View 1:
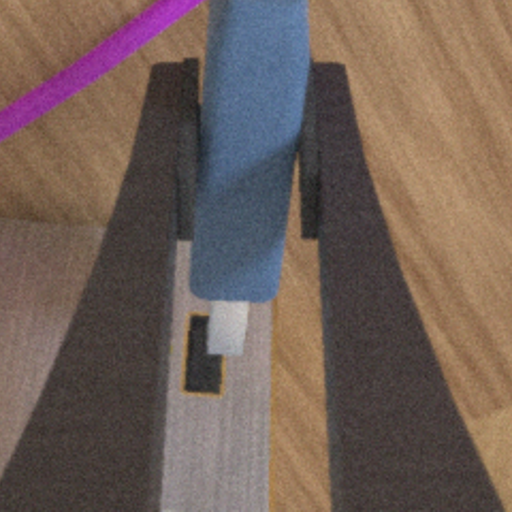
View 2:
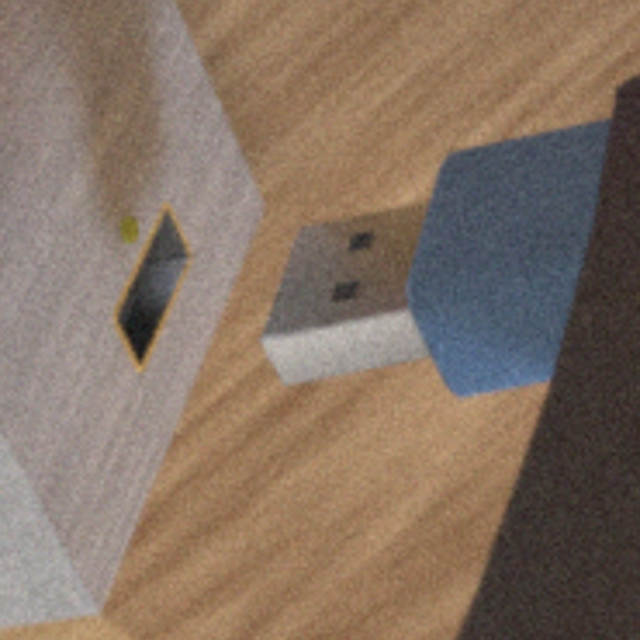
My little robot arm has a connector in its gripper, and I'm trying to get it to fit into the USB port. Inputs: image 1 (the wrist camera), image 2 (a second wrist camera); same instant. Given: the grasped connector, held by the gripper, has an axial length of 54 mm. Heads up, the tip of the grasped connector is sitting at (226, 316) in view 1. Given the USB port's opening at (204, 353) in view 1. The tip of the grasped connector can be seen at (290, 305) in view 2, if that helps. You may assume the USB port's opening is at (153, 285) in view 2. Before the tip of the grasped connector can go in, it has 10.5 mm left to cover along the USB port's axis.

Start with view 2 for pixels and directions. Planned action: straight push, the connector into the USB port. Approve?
No. Tilt the connector's back end 2.2° toward the bottom of the picture, pivoting on its tip. Move the connector 2.9 mm toward the top of the picture and 0.9 mm to the far side. Then guide it straight in.
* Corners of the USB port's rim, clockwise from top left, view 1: (189, 314), (224, 317), (220, 395), (183, 391)
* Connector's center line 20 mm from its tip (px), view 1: (239, 201)
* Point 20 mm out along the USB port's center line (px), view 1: (222, 247)
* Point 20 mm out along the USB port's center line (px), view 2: (416, 242)
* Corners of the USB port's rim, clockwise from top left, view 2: (166, 206), (189, 255), (140, 368), (114, 317)
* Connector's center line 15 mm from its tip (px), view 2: (489, 264)
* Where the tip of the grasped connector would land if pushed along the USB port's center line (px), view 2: (152, 327)
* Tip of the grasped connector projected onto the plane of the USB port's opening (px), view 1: (217, 370)
